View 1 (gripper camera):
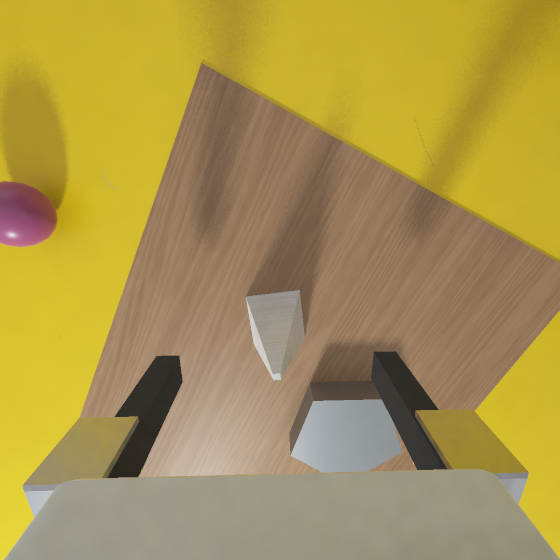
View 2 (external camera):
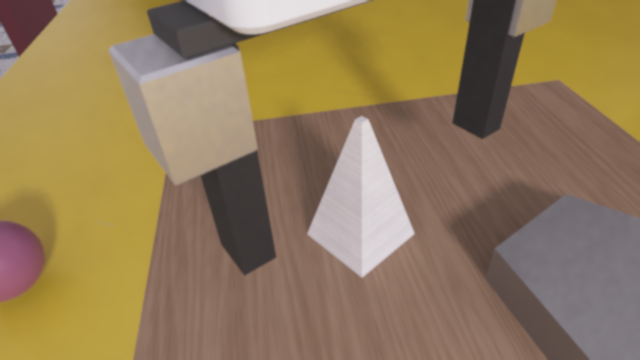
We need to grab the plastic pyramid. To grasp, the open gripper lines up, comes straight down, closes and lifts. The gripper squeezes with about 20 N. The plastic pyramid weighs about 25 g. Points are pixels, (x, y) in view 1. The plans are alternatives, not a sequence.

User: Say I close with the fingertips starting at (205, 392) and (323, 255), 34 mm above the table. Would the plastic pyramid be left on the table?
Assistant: Yes

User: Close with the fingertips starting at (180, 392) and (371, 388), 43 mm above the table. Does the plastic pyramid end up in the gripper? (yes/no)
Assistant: no

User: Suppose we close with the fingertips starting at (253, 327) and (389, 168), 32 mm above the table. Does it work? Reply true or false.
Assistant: false
